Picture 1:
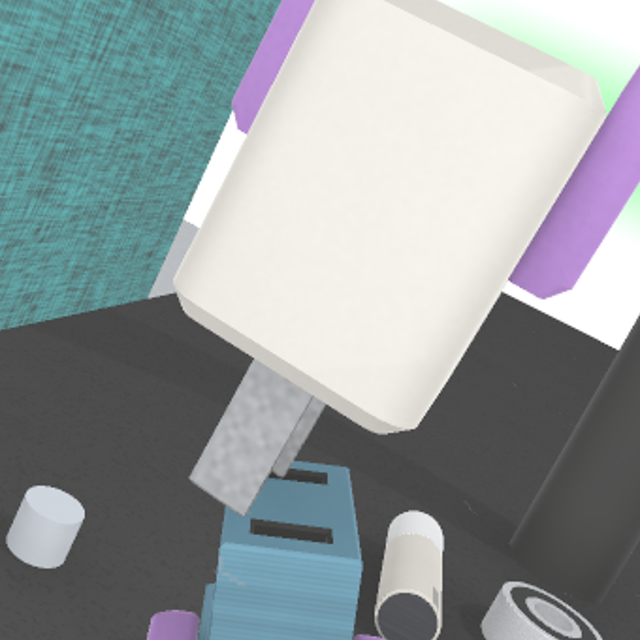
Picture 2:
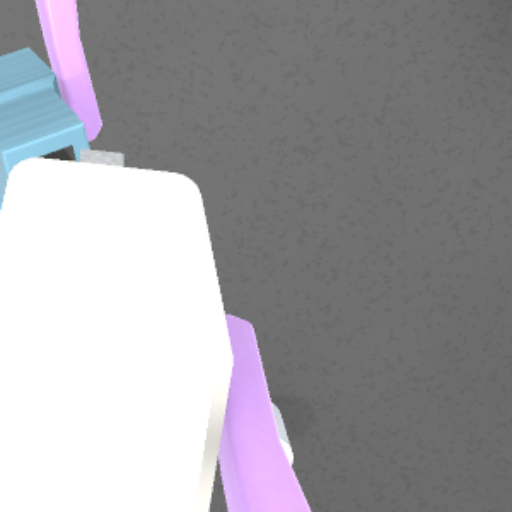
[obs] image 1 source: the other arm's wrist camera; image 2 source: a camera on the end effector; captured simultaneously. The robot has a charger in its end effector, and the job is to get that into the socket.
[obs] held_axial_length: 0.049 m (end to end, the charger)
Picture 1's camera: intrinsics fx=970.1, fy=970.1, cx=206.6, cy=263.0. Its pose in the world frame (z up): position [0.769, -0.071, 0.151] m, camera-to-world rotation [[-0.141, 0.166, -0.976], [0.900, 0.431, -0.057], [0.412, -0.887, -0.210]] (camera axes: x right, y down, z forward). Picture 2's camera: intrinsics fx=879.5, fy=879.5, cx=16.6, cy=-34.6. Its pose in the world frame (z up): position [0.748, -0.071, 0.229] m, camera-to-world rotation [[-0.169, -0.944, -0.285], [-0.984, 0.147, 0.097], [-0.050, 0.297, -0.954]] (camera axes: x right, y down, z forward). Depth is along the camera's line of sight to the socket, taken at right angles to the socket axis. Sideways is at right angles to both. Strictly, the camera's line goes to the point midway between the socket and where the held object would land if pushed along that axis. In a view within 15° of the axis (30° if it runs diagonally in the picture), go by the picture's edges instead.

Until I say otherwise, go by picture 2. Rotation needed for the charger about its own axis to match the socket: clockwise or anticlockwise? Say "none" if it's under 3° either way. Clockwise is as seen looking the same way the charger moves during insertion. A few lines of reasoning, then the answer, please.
Across its tip, its midline runs from [76, 190] to [118, 194]
Matched to the socket, that would run from [77, 196] to [118, 189]
So it's rolled about 18° clockwise
Answer: anticlockwise
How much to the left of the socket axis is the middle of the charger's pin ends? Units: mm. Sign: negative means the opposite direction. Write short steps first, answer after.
Tip at [97, 192], socket at [59, 199]
Gap along the axis ≈ 1.7 mm
Pushed straight in, it lands at [93, 187]
Its miss has a component of 34.2 px to the right
Scale that way ≈ 6.64 px/mm
Offset = 34.2 / 6.64 = 5.2 mm
Answer: -5.2
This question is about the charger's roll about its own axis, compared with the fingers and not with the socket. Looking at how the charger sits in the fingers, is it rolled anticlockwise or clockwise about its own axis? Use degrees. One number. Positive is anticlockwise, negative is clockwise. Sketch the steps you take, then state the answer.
Across its tip, its midline runs from [76, 190] to [118, 194]
Square in the fingers, that would run from [76, 190] to [118, 194]
So it's rolled about 0°
Answer: 0
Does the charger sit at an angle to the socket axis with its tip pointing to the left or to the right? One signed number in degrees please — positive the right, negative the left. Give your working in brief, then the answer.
Tip at [97, 192]
30 mm back along its center line: [94, 323]
If it were straight, that would be at [186, 304]
The difference has a component of 85.5 px to the left
At about 8.57 px/mm, that's 85.5 / 8.57 = 10.0 mm
Its rear end leans asin(10.0 / 30) = 19° that way, so its tip points to the right
Answer: 19
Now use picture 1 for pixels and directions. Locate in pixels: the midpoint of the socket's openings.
[291, 501]
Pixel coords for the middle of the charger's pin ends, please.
[239, 478]
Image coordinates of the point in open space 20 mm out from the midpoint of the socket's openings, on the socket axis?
[314, 311]
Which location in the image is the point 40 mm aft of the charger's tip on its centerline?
[437, 124]
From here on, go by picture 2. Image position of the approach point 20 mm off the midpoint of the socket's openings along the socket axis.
[107, 268]
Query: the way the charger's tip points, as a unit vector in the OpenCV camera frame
[0.10, -0.27, 0.96]
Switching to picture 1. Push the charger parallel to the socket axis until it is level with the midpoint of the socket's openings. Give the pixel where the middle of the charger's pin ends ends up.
[237, 493]
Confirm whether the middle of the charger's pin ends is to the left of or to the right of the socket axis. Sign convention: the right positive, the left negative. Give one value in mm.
-5.5
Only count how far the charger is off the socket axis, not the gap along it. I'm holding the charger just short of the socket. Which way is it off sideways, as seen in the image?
Left.
